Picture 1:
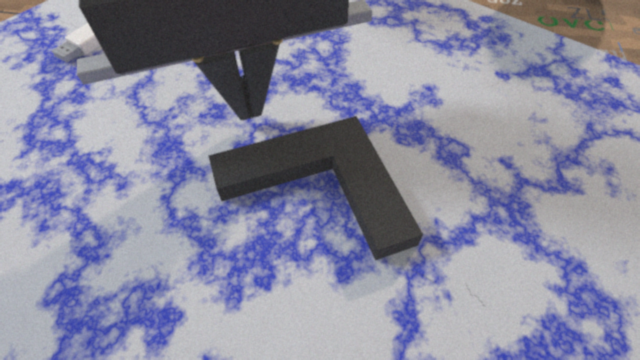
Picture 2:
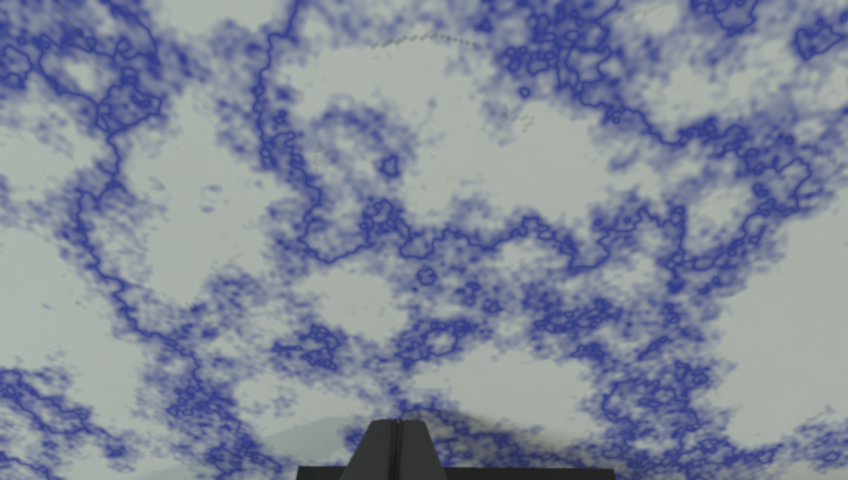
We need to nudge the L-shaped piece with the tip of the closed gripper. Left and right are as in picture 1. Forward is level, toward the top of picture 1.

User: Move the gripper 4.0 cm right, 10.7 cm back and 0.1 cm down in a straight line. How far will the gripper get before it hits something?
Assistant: About 2.1 cm
